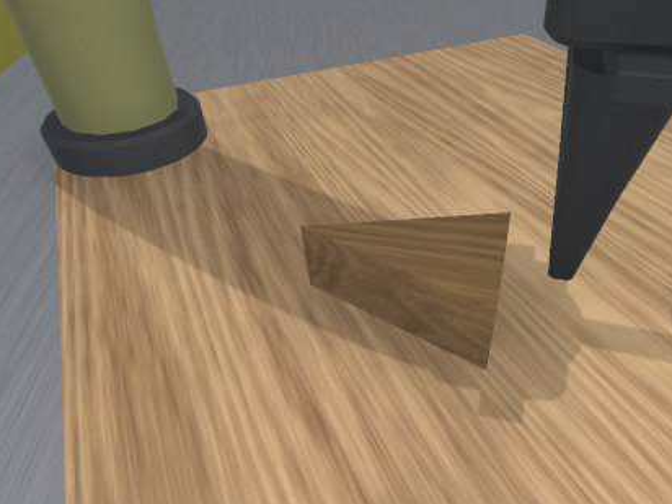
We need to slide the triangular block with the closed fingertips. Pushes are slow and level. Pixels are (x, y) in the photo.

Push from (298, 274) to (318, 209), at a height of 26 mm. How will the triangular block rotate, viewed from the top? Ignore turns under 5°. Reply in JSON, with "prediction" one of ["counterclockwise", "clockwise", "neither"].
{"prediction": "clockwise"}
